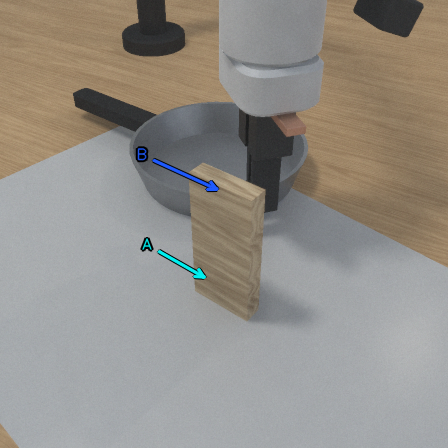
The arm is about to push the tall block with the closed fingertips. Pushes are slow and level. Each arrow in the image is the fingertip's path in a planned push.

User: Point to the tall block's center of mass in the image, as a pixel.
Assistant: (226, 246)

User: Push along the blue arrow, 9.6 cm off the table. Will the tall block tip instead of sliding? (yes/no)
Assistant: yes
